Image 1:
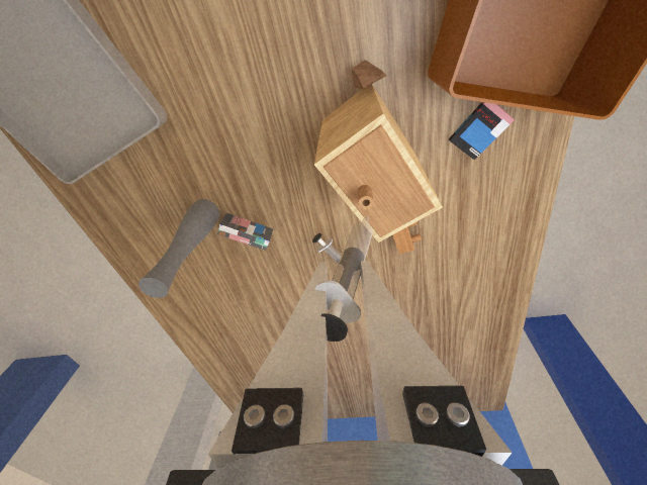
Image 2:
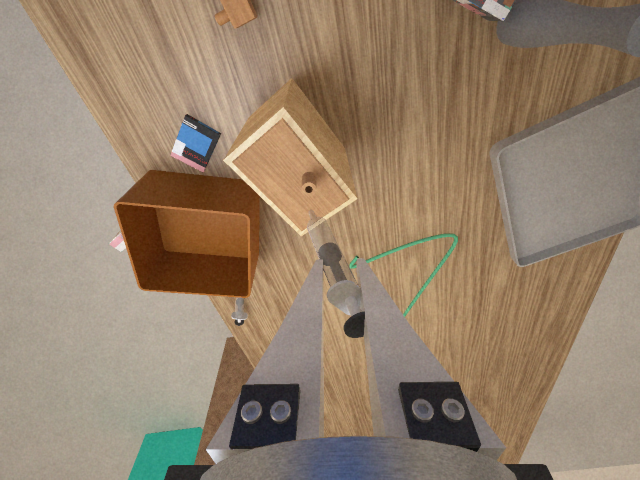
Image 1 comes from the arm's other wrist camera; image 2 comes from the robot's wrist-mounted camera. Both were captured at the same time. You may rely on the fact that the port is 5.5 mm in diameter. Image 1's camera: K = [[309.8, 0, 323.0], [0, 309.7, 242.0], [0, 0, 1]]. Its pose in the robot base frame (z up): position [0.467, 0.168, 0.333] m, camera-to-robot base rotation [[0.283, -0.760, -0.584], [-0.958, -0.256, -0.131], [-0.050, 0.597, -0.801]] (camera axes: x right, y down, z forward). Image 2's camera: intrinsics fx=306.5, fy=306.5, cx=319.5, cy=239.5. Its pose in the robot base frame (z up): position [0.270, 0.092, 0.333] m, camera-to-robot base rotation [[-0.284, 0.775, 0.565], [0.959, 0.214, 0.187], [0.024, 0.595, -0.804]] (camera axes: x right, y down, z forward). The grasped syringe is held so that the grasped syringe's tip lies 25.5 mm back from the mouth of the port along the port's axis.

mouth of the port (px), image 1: (366, 202)
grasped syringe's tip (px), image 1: (366, 218)
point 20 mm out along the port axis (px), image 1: (367, 217)
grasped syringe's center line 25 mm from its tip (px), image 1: (359, 239)
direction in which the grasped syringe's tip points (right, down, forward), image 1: [0.28, -0.56, 0.78]
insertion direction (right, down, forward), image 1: [0.05, -0.60, 0.80]
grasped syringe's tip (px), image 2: (311, 211)
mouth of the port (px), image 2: (308, 189)
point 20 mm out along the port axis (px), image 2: (308, 203)
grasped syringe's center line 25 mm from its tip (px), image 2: (320, 234)
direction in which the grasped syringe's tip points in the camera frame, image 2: [-0.25, -0.59, 0.77]
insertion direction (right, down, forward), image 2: [-0.02, -0.59, 0.80]
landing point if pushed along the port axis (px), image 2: (311, 193)
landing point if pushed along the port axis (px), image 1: (364, 199)
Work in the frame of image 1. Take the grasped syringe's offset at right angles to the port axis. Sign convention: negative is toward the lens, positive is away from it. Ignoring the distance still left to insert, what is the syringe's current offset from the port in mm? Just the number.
-3
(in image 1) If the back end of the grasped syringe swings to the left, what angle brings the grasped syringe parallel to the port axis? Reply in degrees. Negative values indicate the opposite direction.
-13
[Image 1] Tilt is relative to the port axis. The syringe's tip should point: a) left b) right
a
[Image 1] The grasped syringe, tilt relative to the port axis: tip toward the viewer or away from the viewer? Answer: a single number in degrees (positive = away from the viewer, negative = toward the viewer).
3
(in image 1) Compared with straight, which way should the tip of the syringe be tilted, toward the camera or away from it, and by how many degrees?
Toward the camera, 3°
